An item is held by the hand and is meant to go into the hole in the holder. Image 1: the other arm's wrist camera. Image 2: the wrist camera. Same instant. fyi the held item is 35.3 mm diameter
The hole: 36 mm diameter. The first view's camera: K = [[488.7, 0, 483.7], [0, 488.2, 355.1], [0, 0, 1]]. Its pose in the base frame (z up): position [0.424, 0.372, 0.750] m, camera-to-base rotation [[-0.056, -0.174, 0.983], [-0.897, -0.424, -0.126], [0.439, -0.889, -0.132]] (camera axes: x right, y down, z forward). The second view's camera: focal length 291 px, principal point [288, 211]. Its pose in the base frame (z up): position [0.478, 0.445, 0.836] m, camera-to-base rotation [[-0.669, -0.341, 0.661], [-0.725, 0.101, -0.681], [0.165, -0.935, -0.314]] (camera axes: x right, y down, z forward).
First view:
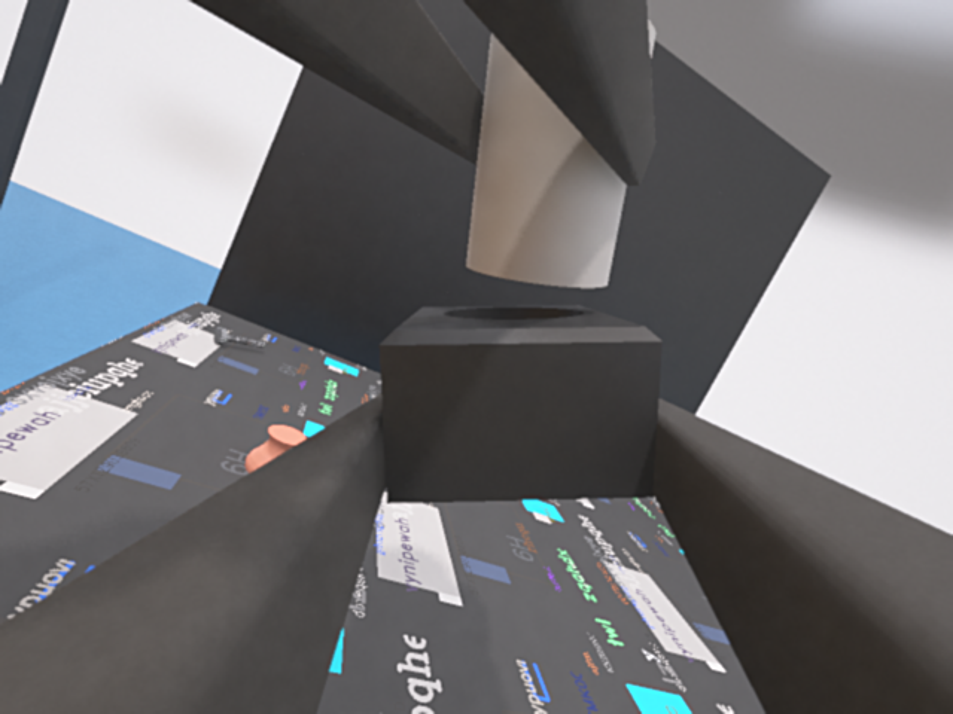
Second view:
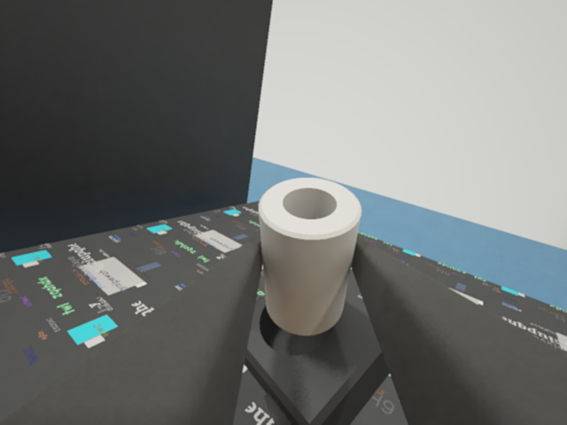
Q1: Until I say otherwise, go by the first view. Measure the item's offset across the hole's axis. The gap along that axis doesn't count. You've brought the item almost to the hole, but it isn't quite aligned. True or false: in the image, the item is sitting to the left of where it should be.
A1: False
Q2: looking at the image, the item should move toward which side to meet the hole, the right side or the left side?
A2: the left side
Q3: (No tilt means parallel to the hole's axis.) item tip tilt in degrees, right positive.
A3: -8
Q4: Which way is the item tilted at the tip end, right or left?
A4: Left
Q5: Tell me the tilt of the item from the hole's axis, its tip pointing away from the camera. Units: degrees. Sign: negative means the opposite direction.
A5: 6
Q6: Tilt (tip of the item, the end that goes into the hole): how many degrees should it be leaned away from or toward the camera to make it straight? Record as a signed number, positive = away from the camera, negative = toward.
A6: -6°
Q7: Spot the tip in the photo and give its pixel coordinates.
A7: [536, 273]
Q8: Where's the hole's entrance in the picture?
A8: [513, 312]
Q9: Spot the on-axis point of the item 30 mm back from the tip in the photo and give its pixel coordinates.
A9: [555, 145]
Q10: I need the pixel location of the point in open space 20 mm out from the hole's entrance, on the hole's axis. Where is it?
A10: [513, 232]
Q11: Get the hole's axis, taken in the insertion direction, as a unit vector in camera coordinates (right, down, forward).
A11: [0.01, 0.98, 0.17]
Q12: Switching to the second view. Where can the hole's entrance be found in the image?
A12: [296, 317]
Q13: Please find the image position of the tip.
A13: [304, 299]
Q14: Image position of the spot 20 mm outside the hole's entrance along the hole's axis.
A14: [289, 290]
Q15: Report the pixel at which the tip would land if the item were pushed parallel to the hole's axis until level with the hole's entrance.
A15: [307, 311]
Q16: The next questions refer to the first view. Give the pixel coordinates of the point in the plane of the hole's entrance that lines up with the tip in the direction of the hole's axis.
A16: [535, 312]
